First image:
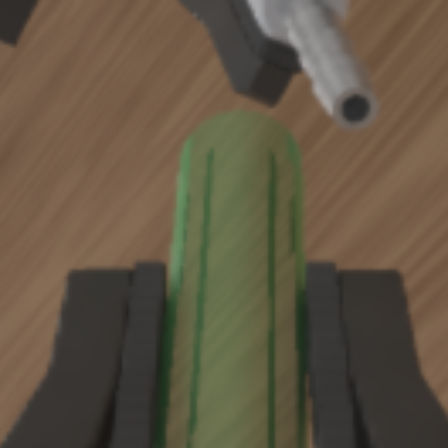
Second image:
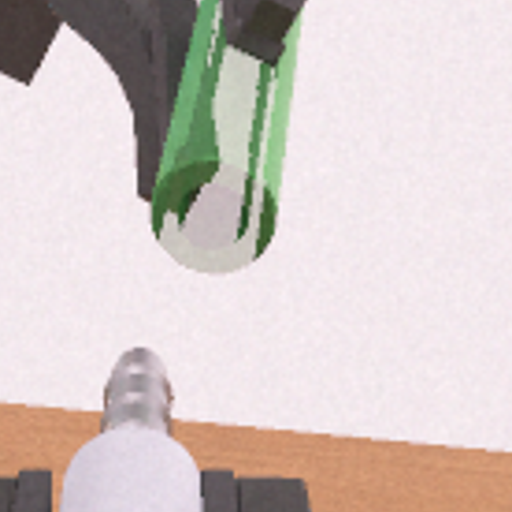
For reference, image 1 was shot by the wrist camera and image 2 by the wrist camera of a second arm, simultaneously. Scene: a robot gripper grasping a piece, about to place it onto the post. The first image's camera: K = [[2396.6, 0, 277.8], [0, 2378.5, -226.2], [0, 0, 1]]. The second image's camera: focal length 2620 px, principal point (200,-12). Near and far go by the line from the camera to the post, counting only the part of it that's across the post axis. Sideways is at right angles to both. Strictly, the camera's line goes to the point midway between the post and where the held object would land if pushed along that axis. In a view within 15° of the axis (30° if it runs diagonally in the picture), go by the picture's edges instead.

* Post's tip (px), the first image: (355,108)
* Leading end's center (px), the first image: (241,164)
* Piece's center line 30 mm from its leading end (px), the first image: (233,375)
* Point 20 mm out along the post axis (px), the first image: (413,223)
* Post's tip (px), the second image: (139,373)
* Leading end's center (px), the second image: (212,217)
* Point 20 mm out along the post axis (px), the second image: (144,291)
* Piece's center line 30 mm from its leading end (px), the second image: (239,72)
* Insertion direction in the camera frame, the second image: [0.01, 0.16, -0.99]
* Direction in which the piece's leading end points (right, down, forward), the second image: [-0.08, 0.30, -0.95]
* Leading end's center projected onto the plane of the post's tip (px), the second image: (214,246)
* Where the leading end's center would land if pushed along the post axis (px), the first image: (225,120)
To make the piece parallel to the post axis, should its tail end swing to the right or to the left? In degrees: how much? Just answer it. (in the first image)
Right, 9°
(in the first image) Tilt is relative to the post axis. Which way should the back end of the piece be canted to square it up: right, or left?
It should be canted right.
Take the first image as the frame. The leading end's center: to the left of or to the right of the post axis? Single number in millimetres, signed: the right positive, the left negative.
-9.4
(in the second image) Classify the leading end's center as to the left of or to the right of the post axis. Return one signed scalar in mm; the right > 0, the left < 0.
4.9
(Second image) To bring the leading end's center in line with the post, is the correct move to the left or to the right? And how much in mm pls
Left, 4.9 mm
